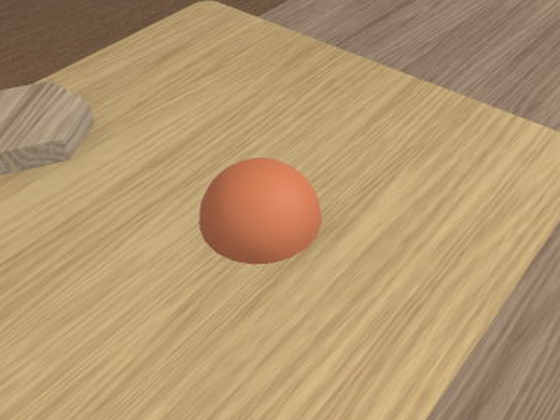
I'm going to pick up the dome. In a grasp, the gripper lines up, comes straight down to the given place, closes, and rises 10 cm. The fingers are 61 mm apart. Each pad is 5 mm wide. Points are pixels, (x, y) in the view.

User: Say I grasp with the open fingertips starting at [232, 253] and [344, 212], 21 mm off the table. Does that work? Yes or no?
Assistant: No
